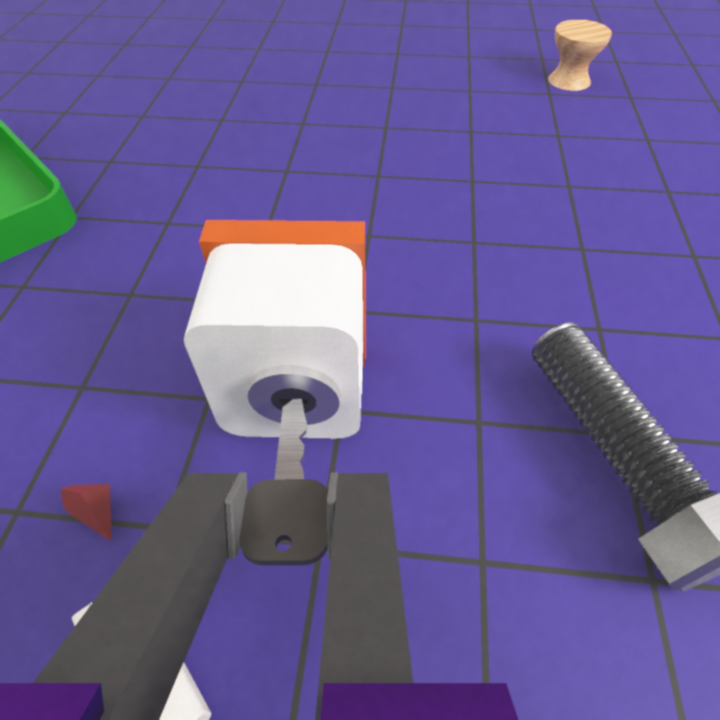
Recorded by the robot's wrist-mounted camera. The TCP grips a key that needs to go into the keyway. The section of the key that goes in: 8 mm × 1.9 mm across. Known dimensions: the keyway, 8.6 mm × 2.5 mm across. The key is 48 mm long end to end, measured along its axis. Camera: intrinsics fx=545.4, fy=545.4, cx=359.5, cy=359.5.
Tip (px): [297, 401]
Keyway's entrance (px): [293, 401]
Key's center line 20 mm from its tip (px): [292, 459]
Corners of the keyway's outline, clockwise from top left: [279, 398], [307, 399], [308, 403], [280, 403]
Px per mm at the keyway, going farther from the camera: 1.8
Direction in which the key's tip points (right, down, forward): [0.00, -0.74, 0.67]
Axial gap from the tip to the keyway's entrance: 3 mm
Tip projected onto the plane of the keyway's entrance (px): [298, 394]
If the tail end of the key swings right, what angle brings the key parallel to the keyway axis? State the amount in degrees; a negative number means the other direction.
-1
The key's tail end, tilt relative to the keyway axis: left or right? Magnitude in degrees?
1 degree right
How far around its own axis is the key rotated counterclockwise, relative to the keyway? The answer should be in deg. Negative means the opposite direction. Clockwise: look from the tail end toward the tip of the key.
-1
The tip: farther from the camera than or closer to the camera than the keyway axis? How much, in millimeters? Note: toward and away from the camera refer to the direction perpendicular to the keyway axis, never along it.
4 mm closer
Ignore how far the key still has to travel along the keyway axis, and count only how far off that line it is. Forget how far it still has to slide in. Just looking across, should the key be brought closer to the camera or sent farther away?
farther away
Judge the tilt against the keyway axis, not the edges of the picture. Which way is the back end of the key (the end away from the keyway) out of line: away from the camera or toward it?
Toward it
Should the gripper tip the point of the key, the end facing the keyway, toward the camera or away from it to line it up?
Toward the camera
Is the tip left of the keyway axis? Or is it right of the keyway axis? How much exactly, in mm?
1 mm right
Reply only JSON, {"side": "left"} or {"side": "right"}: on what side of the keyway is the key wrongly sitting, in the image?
{"side": "right"}
